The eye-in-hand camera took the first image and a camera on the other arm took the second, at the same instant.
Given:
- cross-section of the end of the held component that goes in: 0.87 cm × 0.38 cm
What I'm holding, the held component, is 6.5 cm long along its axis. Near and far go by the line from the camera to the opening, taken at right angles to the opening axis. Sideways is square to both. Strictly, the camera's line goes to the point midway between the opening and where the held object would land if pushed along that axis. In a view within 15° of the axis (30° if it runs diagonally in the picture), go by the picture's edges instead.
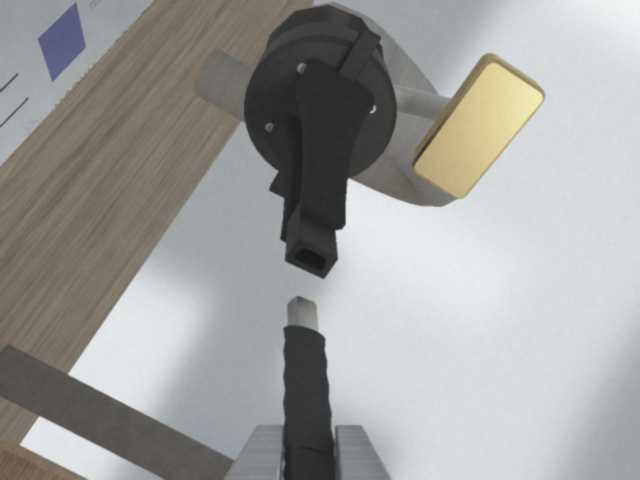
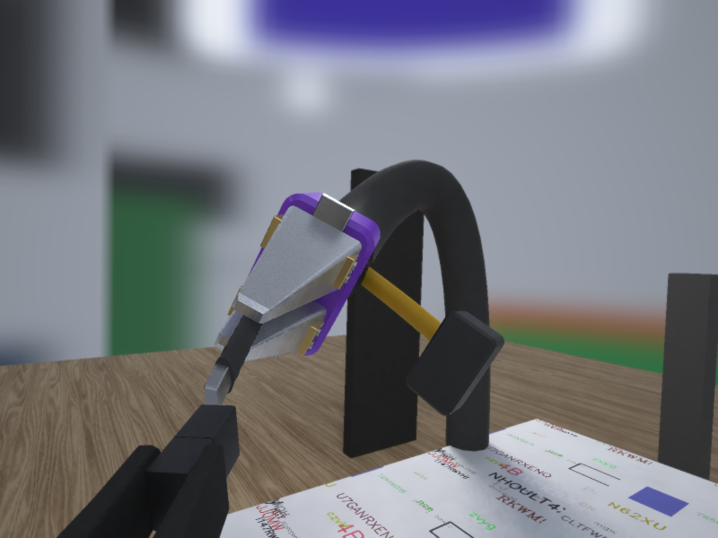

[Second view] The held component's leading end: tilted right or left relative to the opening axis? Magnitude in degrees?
Right, 8°
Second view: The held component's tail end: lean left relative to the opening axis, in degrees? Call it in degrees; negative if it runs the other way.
8
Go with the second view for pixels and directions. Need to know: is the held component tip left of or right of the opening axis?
Left
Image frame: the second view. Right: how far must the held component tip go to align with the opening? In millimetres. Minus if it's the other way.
6
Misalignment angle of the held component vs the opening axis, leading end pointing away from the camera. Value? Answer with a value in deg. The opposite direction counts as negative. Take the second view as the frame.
1
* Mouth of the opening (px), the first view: (311, 259)
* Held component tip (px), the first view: (303, 302)
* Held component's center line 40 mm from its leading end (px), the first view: (308, 431)
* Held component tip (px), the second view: (211, 400)
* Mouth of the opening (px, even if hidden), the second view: (220, 430)
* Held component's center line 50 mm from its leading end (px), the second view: (251, 321)
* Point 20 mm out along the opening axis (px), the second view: (247, 390)
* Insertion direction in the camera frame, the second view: [-0.08, 0.23, -0.97]
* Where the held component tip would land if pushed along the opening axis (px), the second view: (191, 424)
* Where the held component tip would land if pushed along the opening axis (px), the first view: (303, 278)
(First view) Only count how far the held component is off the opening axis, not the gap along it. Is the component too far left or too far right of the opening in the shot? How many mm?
Left, 2 mm
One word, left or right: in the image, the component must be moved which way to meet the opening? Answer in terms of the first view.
right
